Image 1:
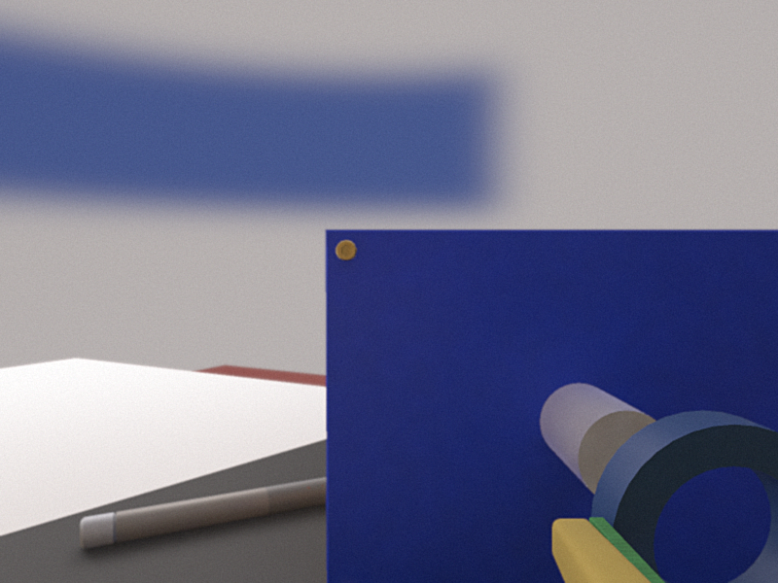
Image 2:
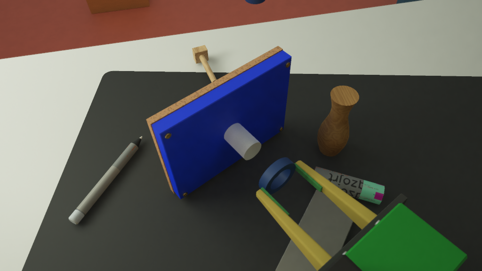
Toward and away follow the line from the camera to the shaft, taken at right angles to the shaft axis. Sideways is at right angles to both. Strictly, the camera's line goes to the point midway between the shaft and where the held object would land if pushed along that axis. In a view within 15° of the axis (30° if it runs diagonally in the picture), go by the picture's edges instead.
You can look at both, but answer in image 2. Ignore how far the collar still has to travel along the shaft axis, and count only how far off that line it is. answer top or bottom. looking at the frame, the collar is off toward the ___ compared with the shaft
bottom
